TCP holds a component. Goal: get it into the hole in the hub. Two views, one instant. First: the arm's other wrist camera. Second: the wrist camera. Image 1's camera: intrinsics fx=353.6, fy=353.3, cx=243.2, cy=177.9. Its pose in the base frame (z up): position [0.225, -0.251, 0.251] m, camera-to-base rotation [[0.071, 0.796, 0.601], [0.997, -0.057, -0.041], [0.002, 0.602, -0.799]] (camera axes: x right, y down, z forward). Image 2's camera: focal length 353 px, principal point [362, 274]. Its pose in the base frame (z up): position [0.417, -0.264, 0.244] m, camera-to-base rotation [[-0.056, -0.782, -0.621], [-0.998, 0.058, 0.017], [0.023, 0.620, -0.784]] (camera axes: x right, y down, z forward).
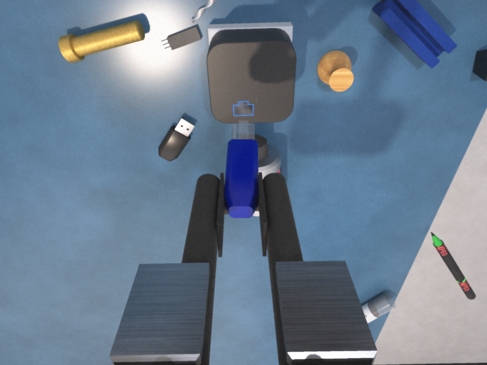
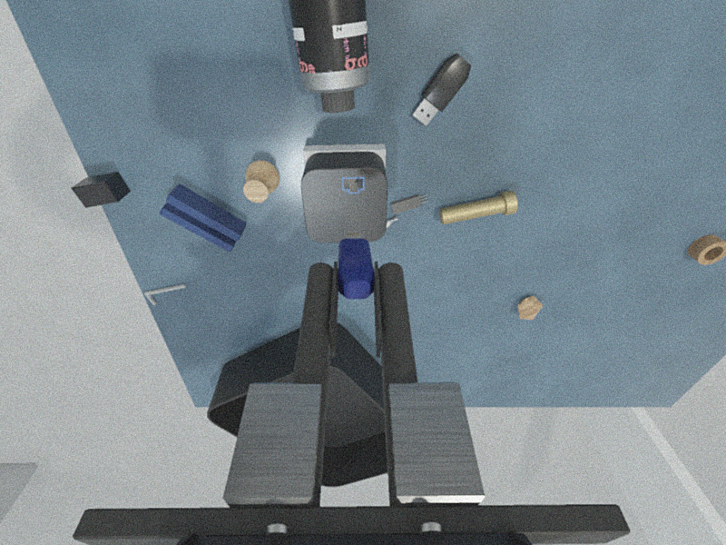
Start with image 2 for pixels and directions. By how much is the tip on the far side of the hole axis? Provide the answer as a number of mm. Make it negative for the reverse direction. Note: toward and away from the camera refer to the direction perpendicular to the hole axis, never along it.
+11

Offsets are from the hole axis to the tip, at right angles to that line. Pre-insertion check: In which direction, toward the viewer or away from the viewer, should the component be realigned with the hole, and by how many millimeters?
Toward the viewer, 11 mm

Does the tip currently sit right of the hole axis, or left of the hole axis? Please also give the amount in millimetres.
0 mm

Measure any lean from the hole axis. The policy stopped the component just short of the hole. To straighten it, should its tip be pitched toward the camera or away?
Its tip should be pitched toward the camera.

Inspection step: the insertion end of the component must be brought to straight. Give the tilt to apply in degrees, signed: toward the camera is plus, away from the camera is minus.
11°
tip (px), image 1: [243, 128]
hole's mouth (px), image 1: [243, 110]
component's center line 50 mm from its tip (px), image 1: [241, 203]
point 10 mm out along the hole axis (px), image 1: [243, 117]
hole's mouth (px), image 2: [353, 183]
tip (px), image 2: [353, 238]
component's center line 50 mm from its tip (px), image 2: [356, 284]
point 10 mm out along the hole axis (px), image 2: [353, 191]
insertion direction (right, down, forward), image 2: [-0.02, -0.62, 0.78]
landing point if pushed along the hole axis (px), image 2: [353, 200]
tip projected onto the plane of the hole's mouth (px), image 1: [243, 93]

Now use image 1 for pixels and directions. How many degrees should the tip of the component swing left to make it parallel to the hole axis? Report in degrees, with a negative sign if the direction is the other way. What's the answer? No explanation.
+1
